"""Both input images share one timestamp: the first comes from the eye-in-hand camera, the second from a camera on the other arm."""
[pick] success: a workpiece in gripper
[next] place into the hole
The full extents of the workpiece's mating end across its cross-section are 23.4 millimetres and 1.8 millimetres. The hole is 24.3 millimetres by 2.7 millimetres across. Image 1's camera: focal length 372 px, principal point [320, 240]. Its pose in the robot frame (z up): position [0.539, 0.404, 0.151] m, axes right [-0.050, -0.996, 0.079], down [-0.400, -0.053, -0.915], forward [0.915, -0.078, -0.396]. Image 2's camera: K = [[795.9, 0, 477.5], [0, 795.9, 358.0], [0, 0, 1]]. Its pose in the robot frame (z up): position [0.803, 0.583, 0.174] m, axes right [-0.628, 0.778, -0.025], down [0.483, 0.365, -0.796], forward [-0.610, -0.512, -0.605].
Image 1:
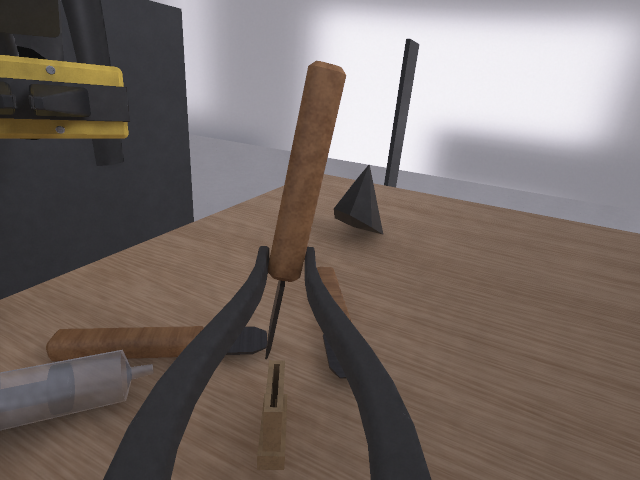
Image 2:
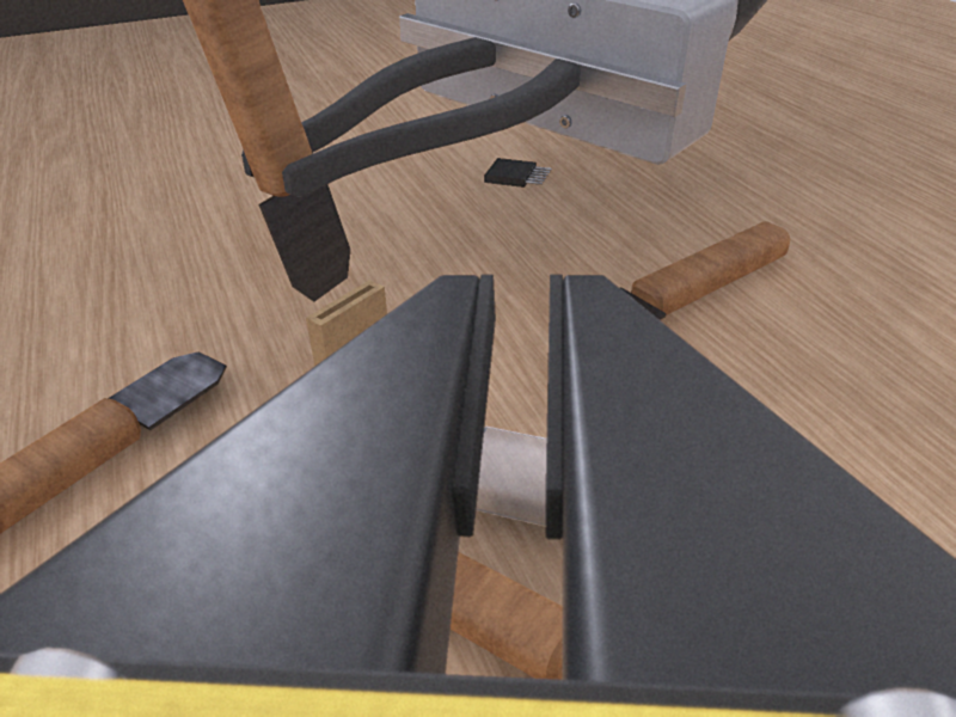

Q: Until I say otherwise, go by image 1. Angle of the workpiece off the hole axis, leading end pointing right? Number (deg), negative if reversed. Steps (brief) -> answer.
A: Leading end at [267, 349]
50 mm back along its center line: [290, 241]
If it were straight, that would be at [270, 244]
The difference has a component of 20.0 px right
At about 2.58 px/mm, that's 20.0 / 2.58 = 7.8 mm
Its tail end leans asin(7.8 / 50) = 9° that way, so its leading end points left
Answer: -9
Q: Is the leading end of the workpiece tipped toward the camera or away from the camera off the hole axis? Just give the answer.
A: Toward
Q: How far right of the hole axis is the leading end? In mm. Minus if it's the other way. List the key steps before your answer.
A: Leading end at [267, 349], hole at [275, 384]
Gap along the axis ≈ 10.9 mm
Pushed straight in, it lands at [266, 368]
Its miss has a component of 9.2 px left
Scale that way ≈ 2.31 px/mm
Offset = 9.2 / 2.31 = 4.0 mm
Answer: -4.0
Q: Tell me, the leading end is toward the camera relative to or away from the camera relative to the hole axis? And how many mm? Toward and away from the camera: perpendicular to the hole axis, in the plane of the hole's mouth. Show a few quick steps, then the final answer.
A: Image 1: leading end at [267, 349], hole at [275, 384]
Image 2: leading end at [330, 289], hole at [346, 301]
Let g be the gap along the axis, d the offset away from image 1's camera, and s the offset to the right in image 1
s ≈ -4.0 mm
In image 1 it looks 14.2 mm out along the axis: 0.71 g + 0.7 d + 0.01 s = 14.2
In image 2 it looks 4.4 mm out along the axis: 0.84 g - 0.36 d + 0.4 s = 4.4
Solving: g = 11.1 mm, d = 9.1 mm
Answer: 9.1 mm away
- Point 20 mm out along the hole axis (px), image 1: [276, 346]
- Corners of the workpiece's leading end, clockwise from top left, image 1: [267, 339], [269, 339], [267, 359], [264, 359]
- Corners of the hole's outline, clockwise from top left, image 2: [315, 316], [369, 284], [374, 287], [321, 319]
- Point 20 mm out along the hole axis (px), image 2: [338, 248]
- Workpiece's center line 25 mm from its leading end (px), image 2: [303, 218]
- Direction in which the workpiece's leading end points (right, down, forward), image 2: [0.21, 0.79, 0.58]
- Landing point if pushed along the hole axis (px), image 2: [335, 318]
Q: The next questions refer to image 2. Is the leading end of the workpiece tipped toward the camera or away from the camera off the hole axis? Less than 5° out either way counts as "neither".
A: neither
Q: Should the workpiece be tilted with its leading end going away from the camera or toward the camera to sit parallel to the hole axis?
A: Away
